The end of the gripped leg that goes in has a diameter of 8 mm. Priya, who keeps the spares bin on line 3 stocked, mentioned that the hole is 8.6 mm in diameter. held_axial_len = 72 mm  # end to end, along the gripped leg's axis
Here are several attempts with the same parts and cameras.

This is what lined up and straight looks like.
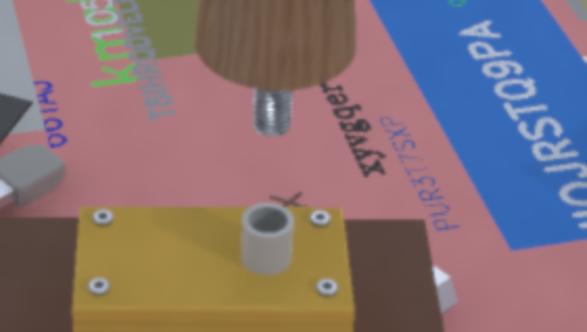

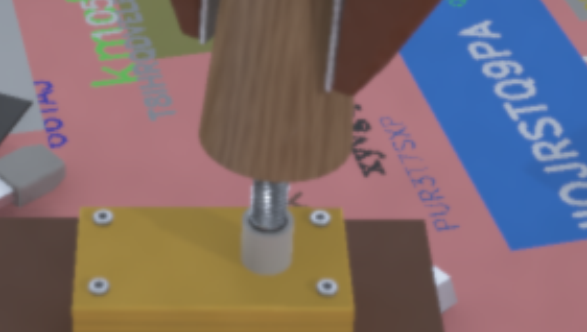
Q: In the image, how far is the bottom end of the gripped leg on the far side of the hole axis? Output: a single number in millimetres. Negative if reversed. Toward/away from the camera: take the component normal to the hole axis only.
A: -0.2

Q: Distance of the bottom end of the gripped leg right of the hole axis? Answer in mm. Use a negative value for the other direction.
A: -0.1

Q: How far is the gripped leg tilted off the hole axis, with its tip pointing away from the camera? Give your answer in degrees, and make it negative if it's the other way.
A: -4.4
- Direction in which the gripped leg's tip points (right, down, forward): [-0.05, 0.86, 0.51]
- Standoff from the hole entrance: 0.5 mm
